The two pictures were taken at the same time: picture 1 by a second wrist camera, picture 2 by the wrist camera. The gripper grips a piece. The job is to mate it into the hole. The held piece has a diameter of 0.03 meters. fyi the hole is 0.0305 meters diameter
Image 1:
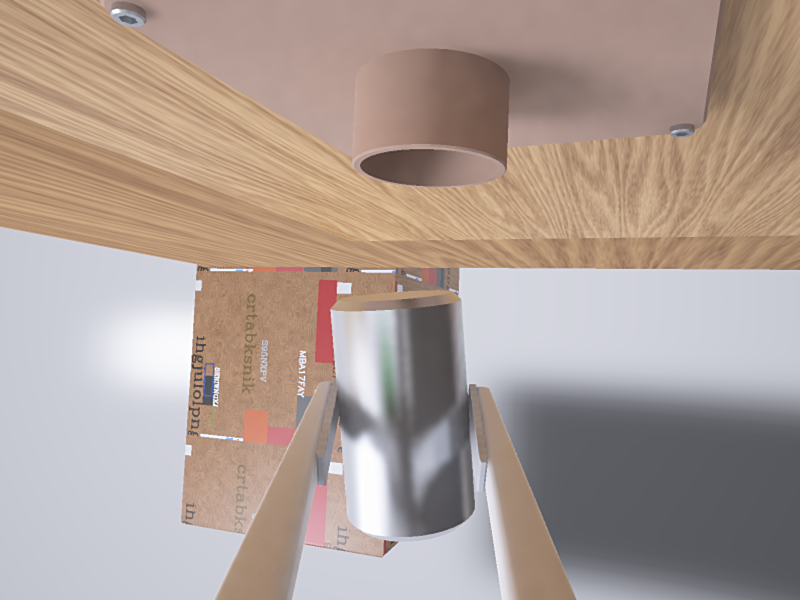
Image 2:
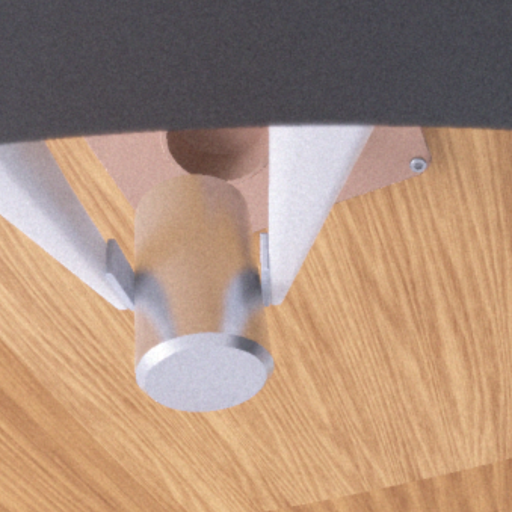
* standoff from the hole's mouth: 27.7 mm
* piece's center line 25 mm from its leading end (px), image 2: (197, 285)
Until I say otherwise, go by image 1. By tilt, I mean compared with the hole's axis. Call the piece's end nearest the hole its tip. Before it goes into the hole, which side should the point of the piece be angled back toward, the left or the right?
It should be angled back toward the right.
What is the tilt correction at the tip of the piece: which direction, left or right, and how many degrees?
Right, 7°
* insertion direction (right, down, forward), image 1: [0.04, -1.00, 0.06]
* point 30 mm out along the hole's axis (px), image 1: (423, 305)
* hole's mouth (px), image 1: (428, 169)
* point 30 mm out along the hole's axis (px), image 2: (213, 196)
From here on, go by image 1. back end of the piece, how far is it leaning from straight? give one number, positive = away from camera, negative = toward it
+8°
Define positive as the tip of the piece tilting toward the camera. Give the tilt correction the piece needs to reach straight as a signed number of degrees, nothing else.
-8
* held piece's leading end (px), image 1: (395, 295)
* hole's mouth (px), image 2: (218, 138)
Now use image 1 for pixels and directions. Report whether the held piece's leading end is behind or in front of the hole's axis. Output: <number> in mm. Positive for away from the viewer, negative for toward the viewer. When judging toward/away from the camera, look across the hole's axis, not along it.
6.7
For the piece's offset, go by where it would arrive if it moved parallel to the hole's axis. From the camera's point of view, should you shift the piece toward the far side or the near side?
The near side
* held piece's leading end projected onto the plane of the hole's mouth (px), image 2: (198, 158)
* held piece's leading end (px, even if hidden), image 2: (191, 213)
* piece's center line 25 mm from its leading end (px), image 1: (403, 402)
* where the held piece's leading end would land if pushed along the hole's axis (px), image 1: (400, 176)
